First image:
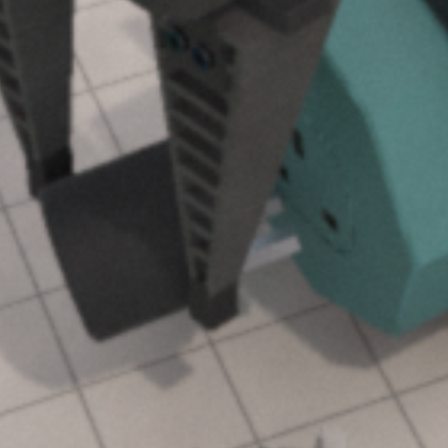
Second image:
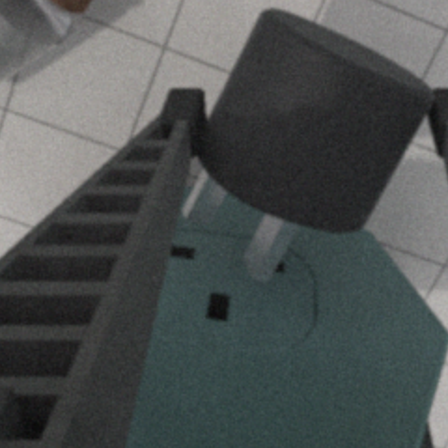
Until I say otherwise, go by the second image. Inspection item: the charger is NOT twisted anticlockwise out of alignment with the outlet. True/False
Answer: False
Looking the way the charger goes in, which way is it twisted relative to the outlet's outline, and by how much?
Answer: Counterclockwise, 19°
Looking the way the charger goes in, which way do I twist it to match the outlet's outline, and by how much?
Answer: Clockwise, 19°
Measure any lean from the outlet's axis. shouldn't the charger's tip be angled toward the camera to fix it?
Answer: no
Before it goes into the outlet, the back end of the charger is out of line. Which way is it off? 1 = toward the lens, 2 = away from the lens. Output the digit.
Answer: 2
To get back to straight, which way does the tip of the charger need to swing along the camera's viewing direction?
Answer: Away from the camera
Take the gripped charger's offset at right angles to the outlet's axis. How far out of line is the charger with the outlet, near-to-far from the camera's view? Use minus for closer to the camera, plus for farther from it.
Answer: +6 mm
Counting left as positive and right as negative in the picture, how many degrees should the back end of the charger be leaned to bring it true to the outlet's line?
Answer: 16°
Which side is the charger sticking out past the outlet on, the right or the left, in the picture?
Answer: right
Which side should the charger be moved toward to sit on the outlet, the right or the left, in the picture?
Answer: left
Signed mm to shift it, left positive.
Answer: 4 mm
